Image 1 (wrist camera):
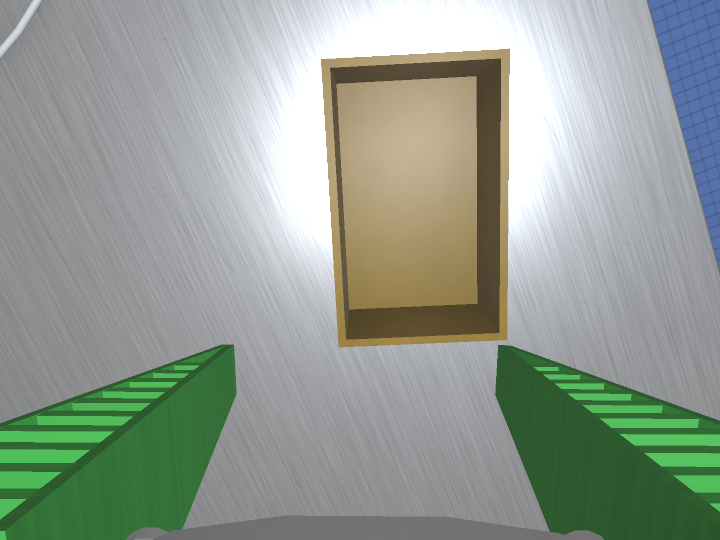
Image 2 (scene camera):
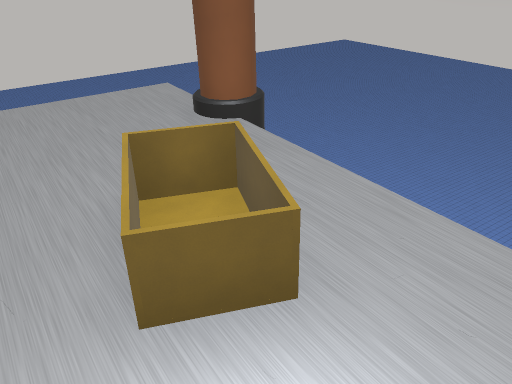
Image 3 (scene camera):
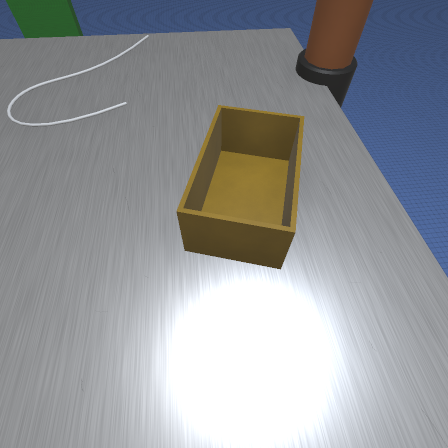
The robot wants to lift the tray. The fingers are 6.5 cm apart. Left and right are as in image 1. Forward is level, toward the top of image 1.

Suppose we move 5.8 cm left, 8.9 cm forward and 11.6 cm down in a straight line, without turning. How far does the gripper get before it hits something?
All the way
